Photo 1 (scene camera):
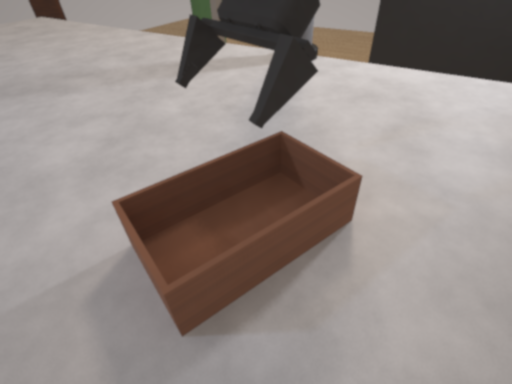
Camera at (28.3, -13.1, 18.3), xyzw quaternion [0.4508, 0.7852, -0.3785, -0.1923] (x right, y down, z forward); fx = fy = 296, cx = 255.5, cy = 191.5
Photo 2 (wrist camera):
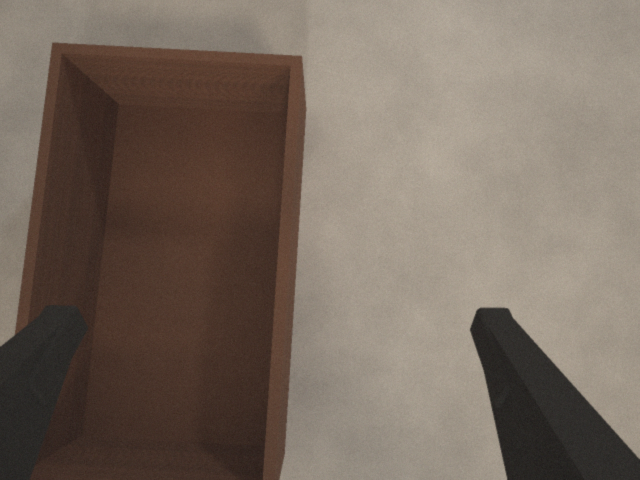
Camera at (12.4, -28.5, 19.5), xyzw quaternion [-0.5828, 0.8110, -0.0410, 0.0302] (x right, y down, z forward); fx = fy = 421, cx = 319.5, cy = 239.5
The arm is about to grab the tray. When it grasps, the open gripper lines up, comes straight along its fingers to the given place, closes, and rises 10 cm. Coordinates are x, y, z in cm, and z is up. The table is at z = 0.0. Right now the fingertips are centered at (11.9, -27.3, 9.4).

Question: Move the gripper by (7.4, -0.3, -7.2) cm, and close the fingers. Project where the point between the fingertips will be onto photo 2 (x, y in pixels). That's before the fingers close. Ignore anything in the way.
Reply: (248, 135)

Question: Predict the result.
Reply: It's held firmly, and lifts cleanly.

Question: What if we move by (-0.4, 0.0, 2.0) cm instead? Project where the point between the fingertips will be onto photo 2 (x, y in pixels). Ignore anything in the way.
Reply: (274, 347)

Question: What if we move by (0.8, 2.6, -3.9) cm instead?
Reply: (208, 310)

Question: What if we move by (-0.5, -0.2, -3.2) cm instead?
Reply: (298, 323)

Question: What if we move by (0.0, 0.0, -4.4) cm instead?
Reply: (291, 307)

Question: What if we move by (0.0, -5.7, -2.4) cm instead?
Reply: (468, 249)

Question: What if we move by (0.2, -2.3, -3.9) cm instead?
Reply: (353, 281)

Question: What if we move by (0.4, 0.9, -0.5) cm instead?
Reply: (239, 313)
